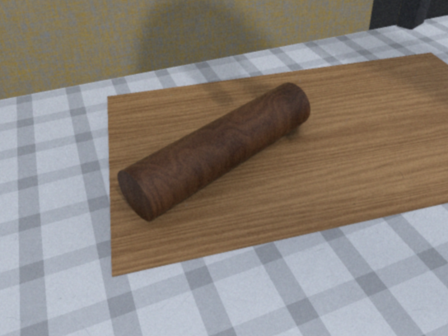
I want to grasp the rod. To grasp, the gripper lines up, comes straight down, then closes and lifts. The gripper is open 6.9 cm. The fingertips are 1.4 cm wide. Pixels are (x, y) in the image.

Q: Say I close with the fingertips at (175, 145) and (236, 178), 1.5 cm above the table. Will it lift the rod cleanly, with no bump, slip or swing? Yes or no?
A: Yes
